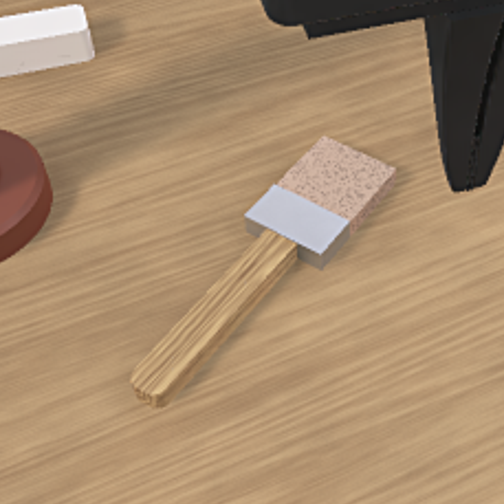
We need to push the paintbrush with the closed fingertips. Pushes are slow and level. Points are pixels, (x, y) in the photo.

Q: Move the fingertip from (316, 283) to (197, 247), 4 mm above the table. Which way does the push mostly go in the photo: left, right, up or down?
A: left

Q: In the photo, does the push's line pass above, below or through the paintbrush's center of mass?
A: Below it

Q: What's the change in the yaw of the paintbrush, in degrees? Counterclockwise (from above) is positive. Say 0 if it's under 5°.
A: -34
